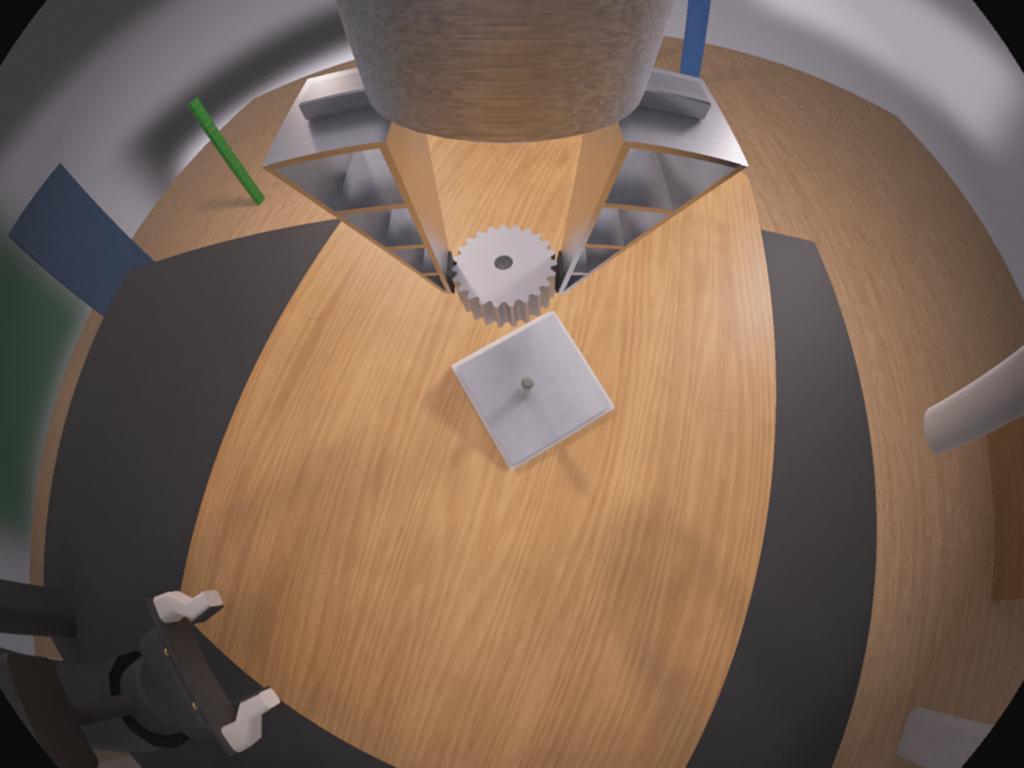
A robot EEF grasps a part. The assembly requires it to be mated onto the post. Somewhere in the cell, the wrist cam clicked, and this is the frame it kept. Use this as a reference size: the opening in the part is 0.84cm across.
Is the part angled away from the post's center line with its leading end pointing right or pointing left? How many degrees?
Right, 5 degrees
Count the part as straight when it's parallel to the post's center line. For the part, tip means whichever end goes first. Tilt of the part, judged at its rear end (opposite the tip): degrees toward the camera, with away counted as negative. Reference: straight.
-8°
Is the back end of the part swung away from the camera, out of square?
Yes
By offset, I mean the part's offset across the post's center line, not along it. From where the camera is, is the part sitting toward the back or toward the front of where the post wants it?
back
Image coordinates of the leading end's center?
x=506, y=284
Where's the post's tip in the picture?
x=527, y=382
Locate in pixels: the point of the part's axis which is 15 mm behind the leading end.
x=503, y=265
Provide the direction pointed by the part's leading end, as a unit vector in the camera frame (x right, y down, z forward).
[0.07, 0.36, 0.93]
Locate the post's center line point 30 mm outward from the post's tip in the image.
x=531, y=368
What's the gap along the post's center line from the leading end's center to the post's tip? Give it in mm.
Hard to tell from nearly end-on: about 16 to 36 mm. A look from the side would help.
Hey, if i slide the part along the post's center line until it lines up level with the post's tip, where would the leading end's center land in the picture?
x=507, y=309
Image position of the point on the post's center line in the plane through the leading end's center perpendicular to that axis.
x=531, y=368
